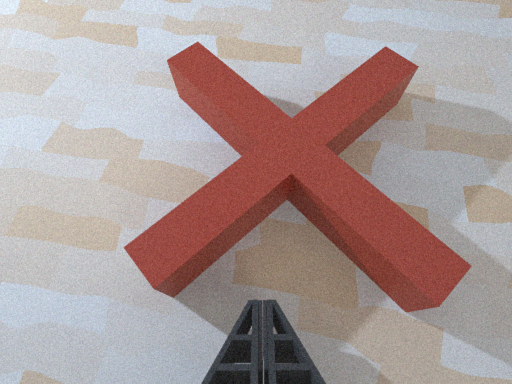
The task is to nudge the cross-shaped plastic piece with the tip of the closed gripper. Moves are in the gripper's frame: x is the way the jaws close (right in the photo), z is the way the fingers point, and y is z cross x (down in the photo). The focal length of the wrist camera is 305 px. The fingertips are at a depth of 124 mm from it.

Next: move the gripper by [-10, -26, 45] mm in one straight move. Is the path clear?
No.

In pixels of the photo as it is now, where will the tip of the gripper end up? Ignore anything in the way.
[240, 198]

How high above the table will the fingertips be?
8 mm

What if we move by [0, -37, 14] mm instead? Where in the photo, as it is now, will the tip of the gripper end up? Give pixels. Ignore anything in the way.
[261, 215]
